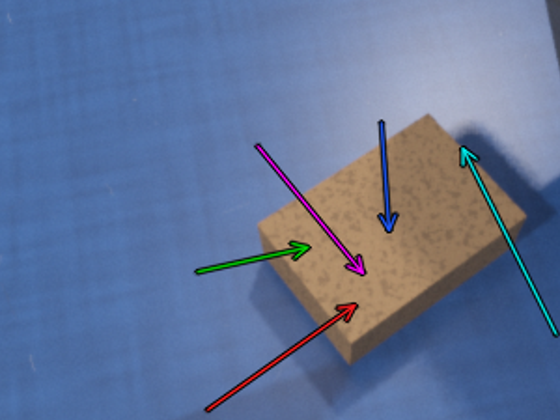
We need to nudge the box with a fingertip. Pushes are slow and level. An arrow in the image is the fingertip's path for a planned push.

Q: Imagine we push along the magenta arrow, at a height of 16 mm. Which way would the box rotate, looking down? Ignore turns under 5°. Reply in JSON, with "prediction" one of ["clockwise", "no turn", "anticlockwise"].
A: {"prediction": "anticlockwise"}
